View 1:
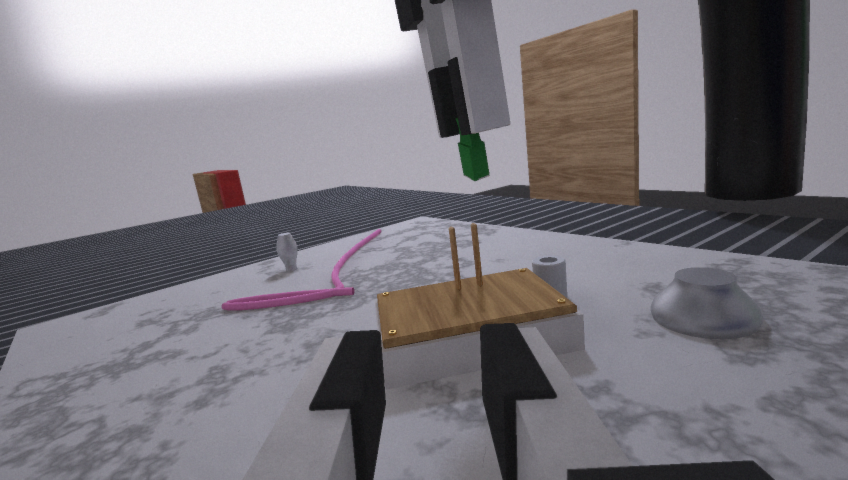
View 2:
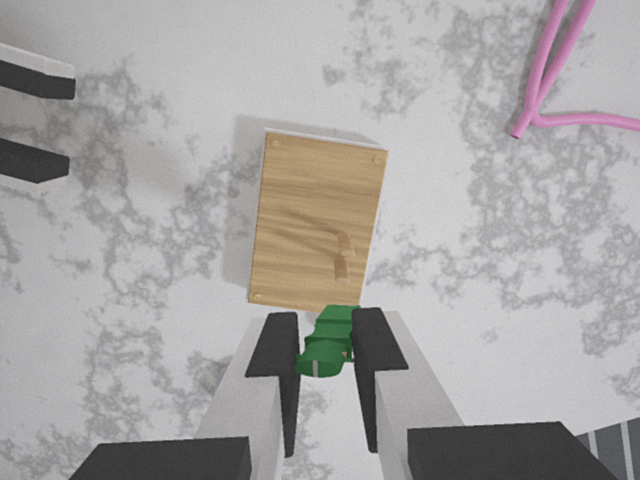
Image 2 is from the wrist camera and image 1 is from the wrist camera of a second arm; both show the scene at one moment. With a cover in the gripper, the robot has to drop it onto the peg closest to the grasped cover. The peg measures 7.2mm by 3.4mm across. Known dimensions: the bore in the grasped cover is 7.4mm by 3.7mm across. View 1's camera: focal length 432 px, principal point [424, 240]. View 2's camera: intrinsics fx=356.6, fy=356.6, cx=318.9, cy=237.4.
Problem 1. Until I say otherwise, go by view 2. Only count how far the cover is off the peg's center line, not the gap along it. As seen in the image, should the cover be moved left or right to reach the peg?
Right

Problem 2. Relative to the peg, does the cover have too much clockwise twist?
No.

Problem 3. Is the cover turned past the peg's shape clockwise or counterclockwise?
counterclockwise

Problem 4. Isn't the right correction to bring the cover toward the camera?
Yes

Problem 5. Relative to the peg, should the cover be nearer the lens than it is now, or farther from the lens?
Nearer

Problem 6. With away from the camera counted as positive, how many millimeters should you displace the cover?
-4.4 mm

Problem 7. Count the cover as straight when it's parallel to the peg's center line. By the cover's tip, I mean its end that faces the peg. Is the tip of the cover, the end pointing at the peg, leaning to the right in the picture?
Yes

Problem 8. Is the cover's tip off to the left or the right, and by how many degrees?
The right, 11°

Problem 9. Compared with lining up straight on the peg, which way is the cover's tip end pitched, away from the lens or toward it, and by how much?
Away from the lens, 11°

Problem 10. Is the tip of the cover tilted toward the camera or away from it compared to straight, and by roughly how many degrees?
Away from the camera, 11°
